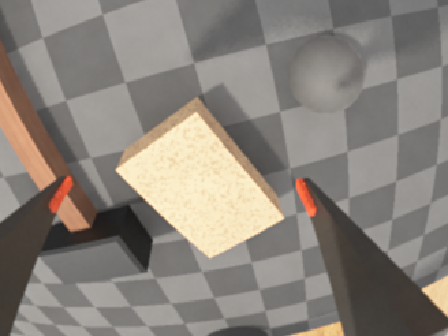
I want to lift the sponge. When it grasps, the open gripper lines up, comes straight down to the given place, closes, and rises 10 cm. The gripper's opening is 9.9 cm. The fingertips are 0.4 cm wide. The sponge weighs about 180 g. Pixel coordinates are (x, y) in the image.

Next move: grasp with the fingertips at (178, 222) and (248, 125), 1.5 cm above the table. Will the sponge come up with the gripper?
Yes.
